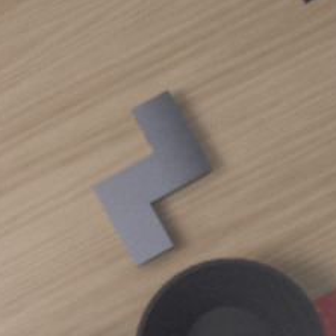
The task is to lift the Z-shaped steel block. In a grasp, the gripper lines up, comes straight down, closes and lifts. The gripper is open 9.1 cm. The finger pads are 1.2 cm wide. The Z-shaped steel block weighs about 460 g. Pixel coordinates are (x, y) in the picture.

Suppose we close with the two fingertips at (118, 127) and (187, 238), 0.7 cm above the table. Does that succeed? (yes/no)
yes
